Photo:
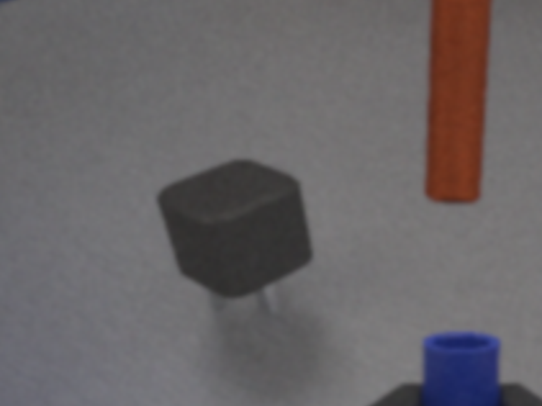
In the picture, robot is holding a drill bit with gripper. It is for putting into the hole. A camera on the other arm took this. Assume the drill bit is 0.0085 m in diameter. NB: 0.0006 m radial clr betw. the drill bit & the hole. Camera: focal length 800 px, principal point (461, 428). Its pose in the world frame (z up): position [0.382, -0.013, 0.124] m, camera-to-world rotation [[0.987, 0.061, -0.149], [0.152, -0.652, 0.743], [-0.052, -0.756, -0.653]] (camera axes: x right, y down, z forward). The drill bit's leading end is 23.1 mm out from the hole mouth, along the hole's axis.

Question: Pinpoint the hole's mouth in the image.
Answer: (461, 341)
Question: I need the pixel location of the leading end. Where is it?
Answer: (452, 201)
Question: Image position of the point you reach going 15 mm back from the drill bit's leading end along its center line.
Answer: (457, 92)
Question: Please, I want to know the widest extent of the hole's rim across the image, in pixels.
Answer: 58
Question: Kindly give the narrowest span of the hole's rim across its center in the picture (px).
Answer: 15
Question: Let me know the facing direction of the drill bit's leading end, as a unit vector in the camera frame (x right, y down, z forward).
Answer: [-0.05, 0.93, 0.37]
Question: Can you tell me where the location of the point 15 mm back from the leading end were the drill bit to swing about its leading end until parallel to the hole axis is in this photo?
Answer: (452, 92)
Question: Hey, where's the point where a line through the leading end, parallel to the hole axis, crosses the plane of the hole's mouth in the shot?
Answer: (452, 352)
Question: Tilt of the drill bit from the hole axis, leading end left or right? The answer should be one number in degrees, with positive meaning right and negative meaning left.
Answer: -2.8
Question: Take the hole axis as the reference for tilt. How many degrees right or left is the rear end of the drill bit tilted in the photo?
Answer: 2.8° right.
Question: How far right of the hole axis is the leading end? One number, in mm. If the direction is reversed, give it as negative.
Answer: -1
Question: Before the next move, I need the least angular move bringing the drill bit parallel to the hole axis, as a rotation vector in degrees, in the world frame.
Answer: [1, -3, 1]
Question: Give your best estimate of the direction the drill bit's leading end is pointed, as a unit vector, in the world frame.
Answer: [-0.05, -0.34, -0.94]
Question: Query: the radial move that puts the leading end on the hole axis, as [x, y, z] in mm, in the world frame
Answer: [0.3, 6.2, -2.2]
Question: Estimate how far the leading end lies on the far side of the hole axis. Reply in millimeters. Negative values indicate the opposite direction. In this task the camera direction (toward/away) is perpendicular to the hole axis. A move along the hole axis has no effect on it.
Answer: -6
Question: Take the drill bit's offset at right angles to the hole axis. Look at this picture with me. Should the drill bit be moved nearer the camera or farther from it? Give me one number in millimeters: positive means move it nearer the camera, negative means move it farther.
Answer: -6 mm
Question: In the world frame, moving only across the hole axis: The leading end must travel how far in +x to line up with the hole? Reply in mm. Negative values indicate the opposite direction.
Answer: 0
